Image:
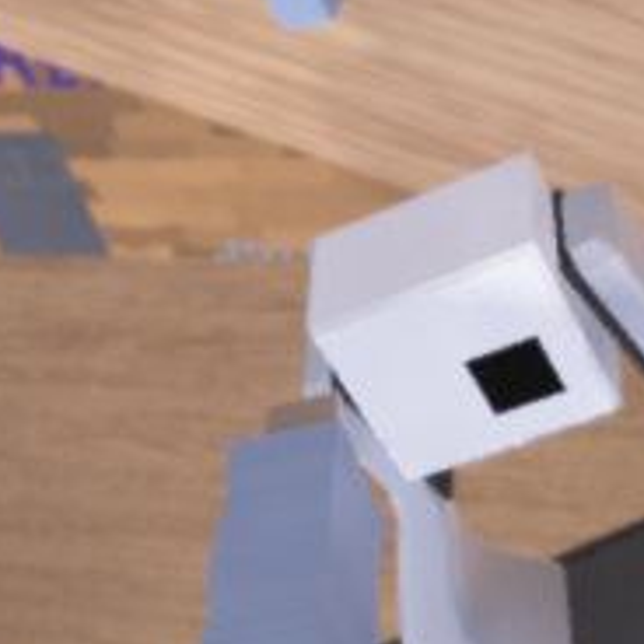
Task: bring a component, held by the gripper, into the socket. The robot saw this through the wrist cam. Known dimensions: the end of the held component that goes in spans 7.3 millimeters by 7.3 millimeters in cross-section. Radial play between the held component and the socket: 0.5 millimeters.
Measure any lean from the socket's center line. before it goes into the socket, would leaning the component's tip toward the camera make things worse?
no

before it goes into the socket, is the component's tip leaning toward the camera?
no

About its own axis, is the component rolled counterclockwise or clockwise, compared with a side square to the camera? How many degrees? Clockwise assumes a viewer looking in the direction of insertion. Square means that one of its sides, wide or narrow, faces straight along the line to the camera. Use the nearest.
23.8° counterclockwise

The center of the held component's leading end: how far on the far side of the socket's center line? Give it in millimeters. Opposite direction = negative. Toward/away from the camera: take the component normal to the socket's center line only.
-2.0
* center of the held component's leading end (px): [315, 425]
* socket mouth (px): [515, 376]
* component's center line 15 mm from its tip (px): [304, 528]
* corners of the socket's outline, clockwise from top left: [462, 361], [536, 334], [568, 391], [495, 416]
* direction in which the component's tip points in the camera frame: [0.06, -0.71, 0.70]
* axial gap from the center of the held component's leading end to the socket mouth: 10.3 mm
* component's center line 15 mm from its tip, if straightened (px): [306, 532]
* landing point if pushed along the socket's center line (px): [320, 357]
